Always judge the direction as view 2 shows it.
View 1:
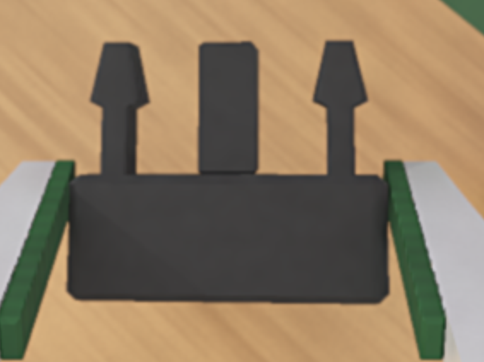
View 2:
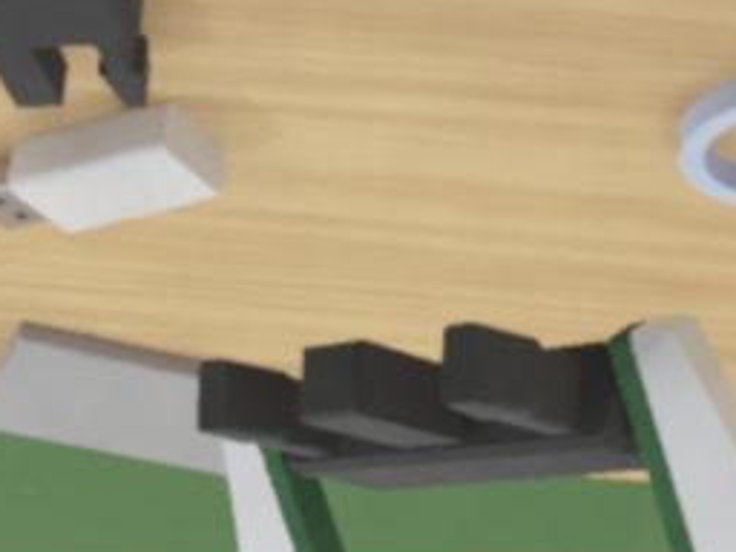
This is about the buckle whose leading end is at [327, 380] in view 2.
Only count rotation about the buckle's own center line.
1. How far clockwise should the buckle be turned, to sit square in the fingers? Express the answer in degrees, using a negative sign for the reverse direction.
-5

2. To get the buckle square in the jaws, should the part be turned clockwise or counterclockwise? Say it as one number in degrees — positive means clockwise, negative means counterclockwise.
-5
